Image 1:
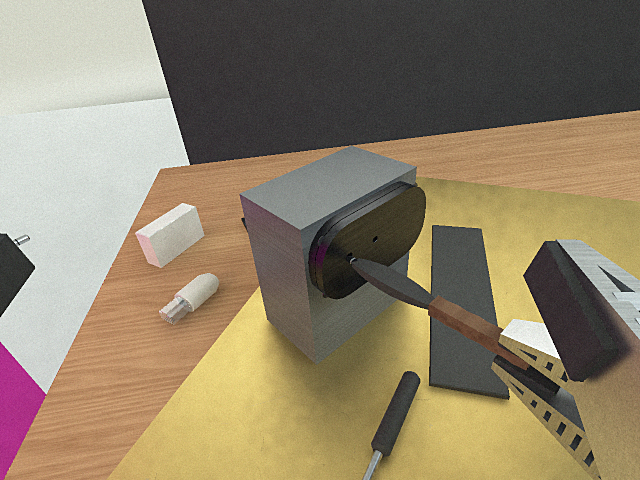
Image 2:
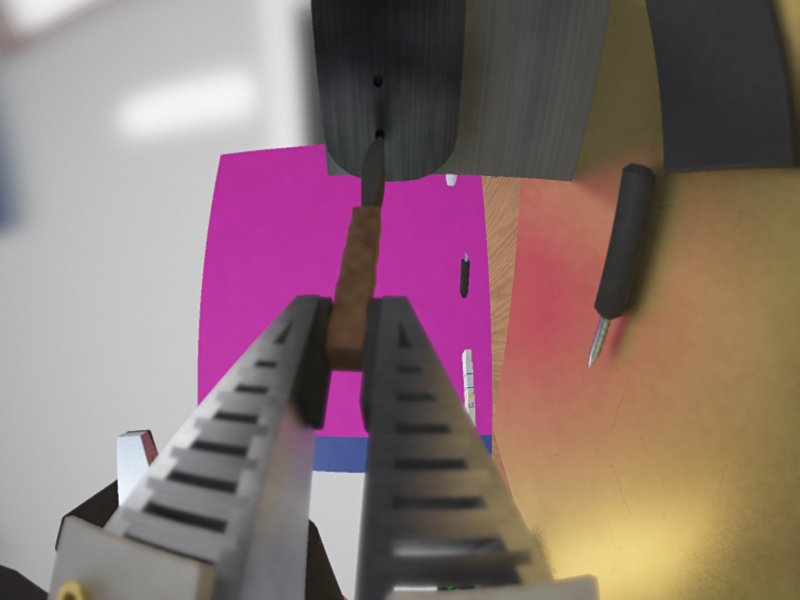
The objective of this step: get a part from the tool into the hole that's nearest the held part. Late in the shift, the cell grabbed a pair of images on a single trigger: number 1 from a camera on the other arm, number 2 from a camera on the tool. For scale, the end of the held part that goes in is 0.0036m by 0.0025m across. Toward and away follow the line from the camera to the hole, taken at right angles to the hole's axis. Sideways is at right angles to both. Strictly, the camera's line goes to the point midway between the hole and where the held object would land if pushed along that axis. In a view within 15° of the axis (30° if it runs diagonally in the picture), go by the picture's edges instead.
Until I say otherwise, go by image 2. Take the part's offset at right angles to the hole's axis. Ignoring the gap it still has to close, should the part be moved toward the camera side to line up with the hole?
Yes
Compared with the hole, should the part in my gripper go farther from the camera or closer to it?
It should go closer to the camera.
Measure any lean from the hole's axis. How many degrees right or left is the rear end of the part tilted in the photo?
2° left.
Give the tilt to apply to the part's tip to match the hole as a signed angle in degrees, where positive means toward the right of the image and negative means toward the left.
-2°
